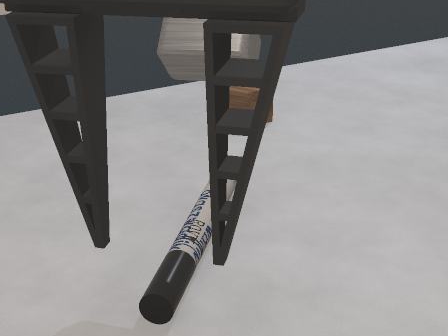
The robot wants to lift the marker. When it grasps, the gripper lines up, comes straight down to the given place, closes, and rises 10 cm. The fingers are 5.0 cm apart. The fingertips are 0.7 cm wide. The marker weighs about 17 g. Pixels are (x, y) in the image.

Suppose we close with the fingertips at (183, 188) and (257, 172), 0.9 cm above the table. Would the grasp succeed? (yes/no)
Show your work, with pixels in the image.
Way in: clear.
The fingers overlap it by 0.7 cm from their tips.
They meet a corner or a slope.
That's too steep for friction to hold.
Answer: no
